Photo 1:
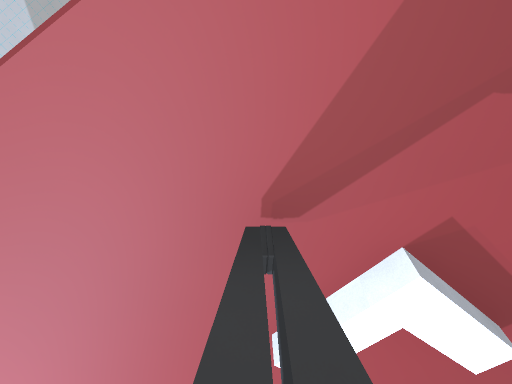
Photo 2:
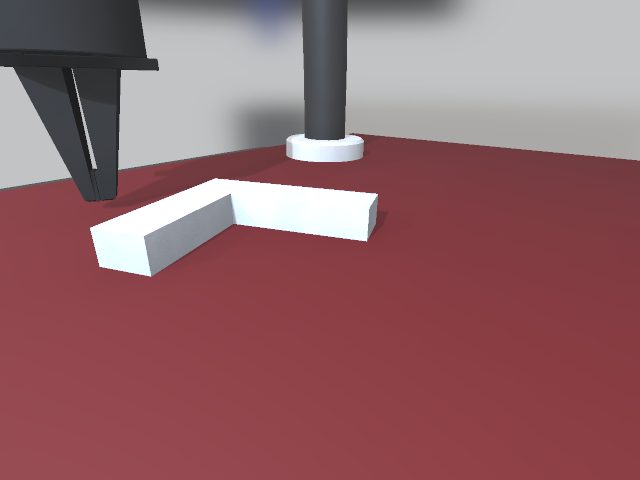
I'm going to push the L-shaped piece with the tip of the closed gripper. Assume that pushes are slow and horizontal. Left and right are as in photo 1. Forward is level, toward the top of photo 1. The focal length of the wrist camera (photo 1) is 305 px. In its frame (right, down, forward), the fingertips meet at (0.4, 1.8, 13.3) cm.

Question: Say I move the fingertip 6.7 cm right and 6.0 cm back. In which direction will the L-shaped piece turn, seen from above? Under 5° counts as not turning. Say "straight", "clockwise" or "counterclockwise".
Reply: straight
